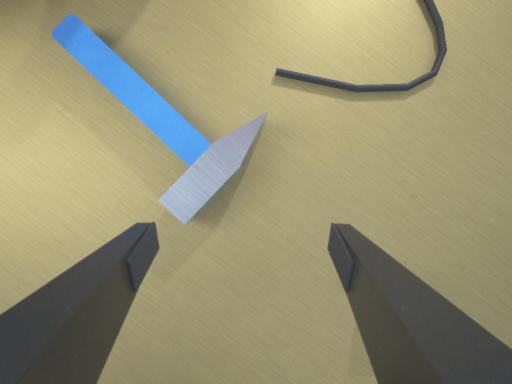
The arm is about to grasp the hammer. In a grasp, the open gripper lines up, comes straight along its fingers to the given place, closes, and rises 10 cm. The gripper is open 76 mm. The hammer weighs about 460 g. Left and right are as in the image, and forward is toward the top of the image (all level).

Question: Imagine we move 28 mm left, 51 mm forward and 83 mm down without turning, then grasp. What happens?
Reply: It slips out of the fingers as they lift.

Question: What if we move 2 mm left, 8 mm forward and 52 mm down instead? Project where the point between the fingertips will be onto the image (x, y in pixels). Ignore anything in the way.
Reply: (243, 211)

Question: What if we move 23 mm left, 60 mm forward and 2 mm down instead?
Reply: (192, 103)

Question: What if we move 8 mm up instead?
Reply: (243, 238)

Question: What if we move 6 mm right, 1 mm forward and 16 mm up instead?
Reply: (259, 238)
